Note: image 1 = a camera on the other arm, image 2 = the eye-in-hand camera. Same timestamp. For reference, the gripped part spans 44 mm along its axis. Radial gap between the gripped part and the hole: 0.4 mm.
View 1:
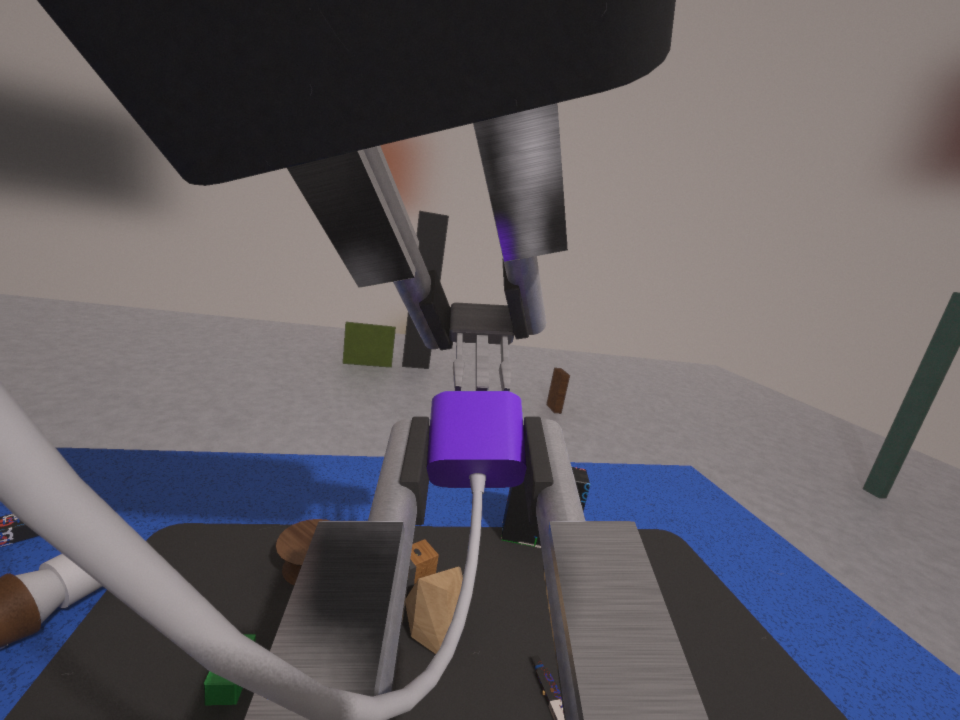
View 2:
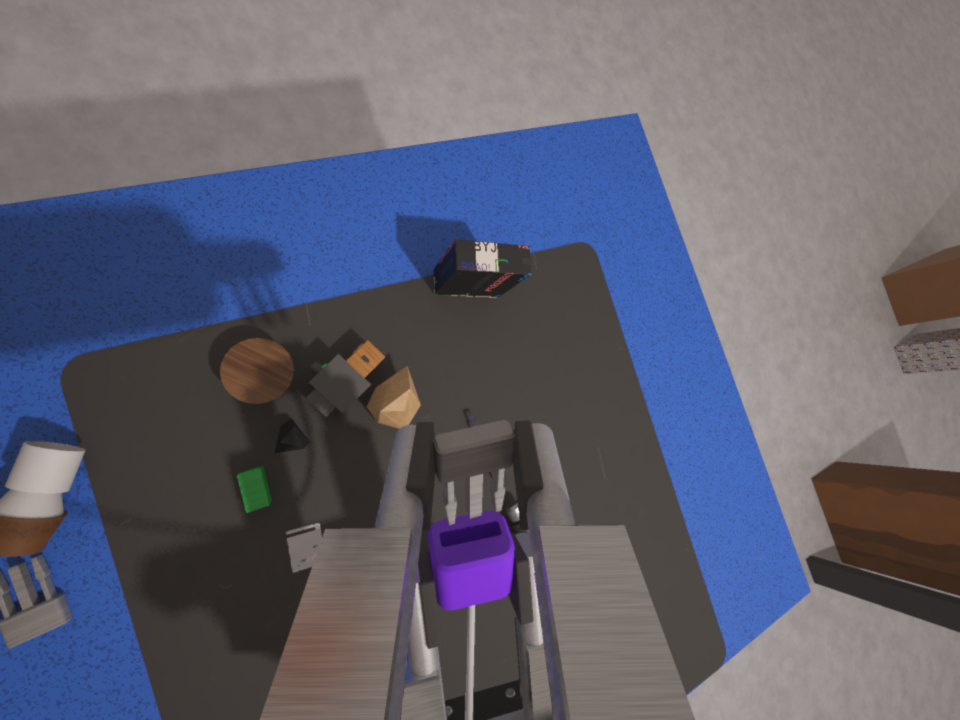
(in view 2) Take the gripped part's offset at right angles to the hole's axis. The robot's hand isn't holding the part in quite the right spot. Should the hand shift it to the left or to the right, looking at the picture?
It should shift it to the left.

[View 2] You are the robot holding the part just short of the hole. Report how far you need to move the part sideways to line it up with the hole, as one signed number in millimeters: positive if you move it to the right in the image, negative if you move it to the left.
-1 mm

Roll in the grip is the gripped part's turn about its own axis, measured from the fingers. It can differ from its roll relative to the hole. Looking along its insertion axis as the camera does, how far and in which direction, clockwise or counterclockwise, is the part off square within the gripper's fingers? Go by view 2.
It's 17.5° counterclockwise off square in the fingers.

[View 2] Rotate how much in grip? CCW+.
-17.5°

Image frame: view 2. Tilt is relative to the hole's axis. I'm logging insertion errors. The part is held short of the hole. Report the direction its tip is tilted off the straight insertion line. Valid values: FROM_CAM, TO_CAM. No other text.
FROM_CAM

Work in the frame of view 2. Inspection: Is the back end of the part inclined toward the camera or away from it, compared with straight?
The back end is inclined 4.2° toward the camera.

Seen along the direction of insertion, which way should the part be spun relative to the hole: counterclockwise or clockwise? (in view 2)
It should be spun clockwise.

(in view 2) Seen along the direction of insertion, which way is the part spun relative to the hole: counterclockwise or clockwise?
It's spun counterclockwise.

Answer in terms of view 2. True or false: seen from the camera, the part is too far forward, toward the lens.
False
